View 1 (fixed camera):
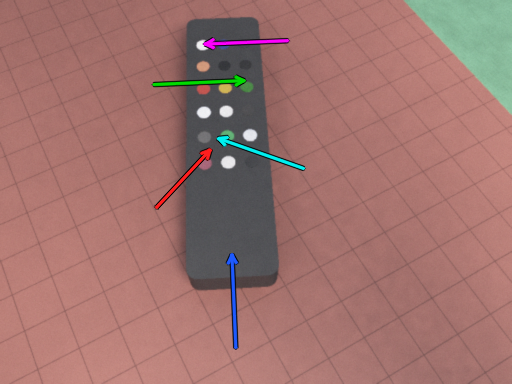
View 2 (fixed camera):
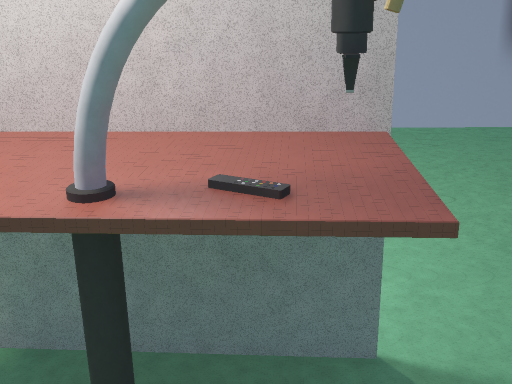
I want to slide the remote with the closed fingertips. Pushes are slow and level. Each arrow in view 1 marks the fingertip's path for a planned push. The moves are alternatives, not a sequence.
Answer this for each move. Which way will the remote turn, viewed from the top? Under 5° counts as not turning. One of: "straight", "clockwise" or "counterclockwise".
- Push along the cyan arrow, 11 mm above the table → clockwise
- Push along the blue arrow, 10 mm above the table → straight
